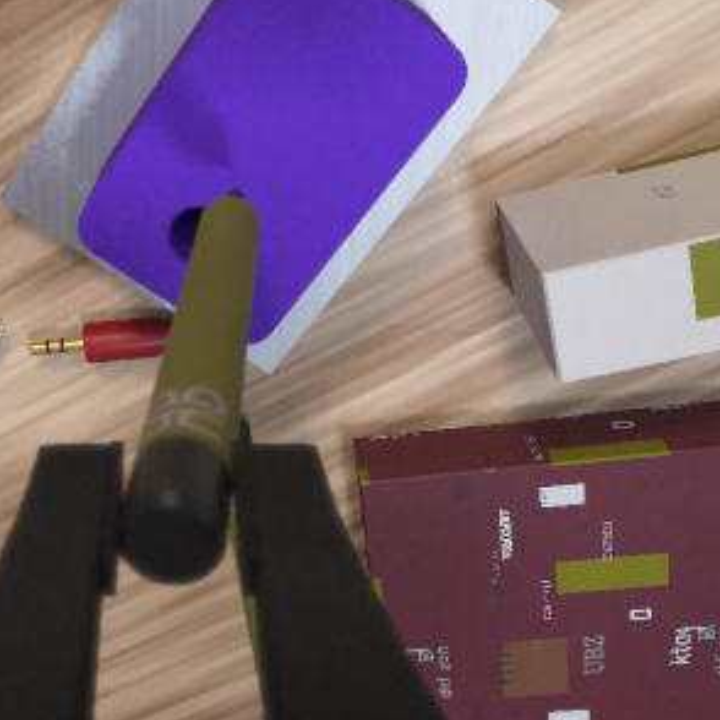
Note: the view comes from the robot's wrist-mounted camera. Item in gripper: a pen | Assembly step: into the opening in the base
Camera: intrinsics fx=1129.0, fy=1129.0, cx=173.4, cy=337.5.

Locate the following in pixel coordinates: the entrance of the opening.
(199, 237)
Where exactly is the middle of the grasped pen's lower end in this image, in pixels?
(237, 188)
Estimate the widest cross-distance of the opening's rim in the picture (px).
60 px
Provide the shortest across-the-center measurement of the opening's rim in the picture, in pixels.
56 px
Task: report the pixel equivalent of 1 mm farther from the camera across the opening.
5.0
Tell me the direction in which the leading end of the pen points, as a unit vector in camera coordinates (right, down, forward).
[0.10, -0.39, 0.92]
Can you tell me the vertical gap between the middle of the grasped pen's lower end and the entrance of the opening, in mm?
8.4 mm
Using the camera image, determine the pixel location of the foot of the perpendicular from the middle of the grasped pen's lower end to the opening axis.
(196, 252)
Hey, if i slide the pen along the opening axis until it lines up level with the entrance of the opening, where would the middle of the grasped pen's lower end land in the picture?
(238, 175)
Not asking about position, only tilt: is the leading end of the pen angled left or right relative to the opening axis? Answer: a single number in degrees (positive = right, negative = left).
2
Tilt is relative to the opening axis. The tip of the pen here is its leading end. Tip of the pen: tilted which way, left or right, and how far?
2° to the right
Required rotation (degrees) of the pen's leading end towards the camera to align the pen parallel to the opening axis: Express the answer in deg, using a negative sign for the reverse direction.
2
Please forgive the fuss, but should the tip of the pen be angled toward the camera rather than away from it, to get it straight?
Yes
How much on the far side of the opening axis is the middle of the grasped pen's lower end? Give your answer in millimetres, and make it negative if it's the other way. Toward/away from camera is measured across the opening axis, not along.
-13.1
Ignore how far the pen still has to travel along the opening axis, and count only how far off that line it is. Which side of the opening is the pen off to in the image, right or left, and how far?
Right, 5.8 mm
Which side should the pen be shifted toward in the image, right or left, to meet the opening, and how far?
Left, 5.8 mm
